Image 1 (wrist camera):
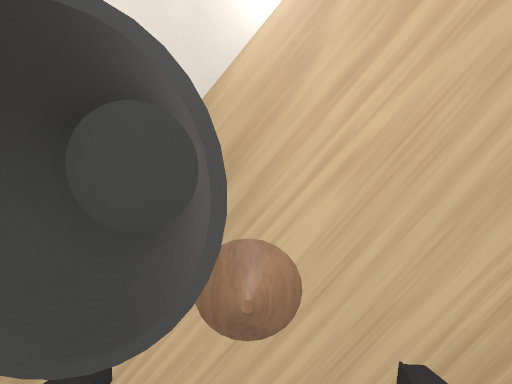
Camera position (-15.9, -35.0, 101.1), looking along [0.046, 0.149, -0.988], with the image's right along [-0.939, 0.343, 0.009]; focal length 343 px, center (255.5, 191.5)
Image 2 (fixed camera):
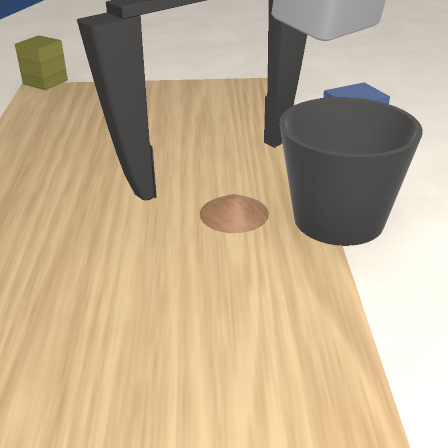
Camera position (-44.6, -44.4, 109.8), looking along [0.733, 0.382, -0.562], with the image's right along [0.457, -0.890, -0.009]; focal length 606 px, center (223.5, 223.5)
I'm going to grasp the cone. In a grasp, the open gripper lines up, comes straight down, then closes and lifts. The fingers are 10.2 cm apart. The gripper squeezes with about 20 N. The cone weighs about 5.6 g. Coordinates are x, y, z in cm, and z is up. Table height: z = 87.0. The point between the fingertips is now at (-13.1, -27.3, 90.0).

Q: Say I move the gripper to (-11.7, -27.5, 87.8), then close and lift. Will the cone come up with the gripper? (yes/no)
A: no

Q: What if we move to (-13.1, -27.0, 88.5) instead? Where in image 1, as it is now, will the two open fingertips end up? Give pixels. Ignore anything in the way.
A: (129, 346) and (383, 355)
